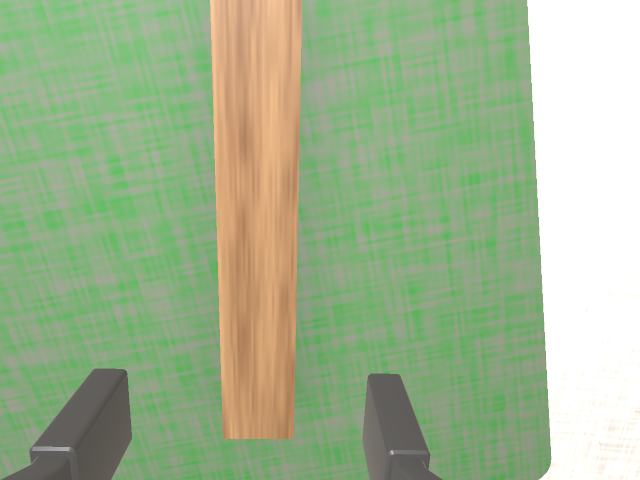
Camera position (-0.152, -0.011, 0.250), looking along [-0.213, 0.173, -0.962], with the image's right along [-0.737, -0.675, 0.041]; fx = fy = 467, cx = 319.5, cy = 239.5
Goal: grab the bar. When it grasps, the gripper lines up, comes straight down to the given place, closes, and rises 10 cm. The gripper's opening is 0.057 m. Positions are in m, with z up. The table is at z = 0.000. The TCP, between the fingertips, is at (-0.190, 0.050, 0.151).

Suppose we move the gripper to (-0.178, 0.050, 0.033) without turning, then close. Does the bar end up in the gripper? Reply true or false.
false

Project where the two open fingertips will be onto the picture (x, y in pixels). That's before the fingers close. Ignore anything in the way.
(196, 241) and (315, 245)

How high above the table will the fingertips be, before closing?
0.033 m

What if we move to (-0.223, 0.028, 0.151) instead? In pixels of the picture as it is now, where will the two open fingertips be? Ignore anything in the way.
(294, 421) and (518, 424)

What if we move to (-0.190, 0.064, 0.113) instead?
(145, 361) and (321, 364)
